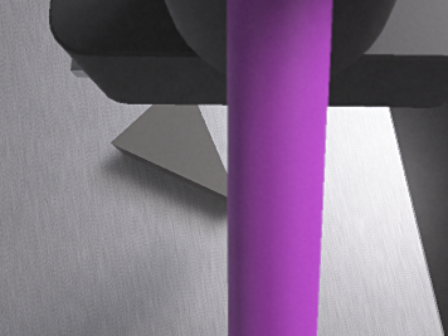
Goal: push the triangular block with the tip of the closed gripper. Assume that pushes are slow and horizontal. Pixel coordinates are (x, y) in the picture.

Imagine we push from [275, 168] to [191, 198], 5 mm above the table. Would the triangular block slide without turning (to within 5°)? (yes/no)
no
